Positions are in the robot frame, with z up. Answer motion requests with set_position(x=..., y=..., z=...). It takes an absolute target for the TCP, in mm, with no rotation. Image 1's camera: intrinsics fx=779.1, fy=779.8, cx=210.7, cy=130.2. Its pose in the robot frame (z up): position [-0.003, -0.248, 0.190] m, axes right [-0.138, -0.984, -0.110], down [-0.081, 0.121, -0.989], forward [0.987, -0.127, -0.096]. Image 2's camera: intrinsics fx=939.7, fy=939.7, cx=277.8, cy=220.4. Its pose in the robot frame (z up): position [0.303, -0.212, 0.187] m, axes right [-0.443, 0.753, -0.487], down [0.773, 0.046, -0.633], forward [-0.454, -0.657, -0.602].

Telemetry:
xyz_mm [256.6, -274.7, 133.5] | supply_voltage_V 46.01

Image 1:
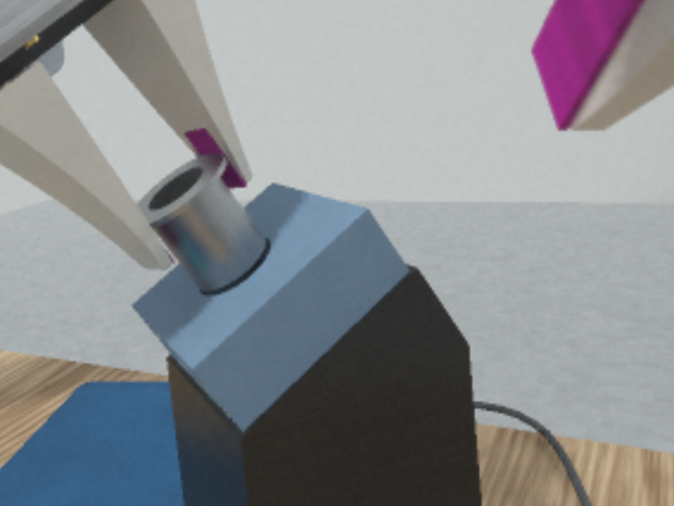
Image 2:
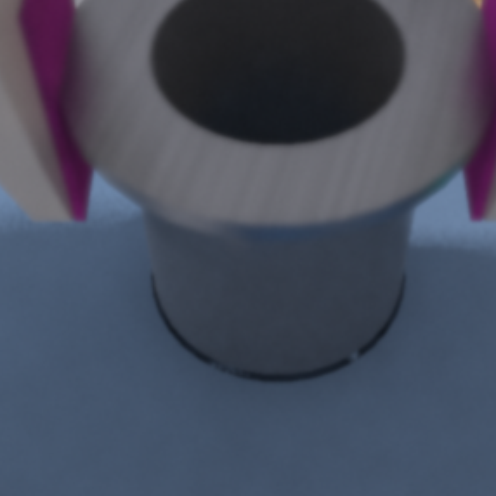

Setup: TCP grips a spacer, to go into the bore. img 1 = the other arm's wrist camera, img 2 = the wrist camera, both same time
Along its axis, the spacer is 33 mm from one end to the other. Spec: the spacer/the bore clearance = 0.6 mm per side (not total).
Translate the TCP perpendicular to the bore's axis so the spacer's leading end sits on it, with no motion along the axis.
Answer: set_position(x=256.1, y=-274.9, z=133.6)
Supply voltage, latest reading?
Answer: 46.01 V
